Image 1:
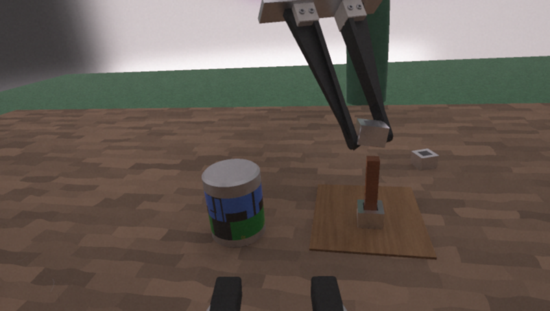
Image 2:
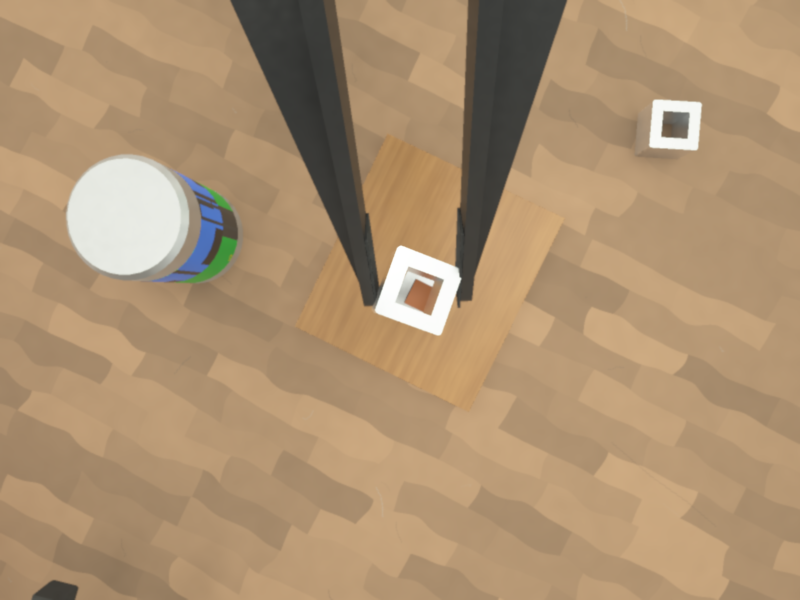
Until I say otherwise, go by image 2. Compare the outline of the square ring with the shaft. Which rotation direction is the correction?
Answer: Clockwise
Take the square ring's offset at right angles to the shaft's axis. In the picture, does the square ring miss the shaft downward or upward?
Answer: It misses upward in the picture.
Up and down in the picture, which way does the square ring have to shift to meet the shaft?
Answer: Down
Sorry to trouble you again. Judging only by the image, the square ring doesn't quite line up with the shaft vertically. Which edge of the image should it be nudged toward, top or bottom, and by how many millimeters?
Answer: Bottom, 2 mm
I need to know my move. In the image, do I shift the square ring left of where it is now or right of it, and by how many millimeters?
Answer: Right of it, 4 mm
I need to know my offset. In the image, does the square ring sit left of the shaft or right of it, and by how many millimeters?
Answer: Left of it, 4 mm
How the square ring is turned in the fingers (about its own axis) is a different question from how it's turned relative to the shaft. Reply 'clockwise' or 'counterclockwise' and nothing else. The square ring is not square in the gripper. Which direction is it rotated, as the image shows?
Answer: clockwise
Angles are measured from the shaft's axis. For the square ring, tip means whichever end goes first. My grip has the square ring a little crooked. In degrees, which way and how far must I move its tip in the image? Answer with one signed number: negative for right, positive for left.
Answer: -10°
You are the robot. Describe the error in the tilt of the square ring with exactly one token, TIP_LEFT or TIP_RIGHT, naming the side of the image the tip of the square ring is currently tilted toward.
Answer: TIP_LEFT
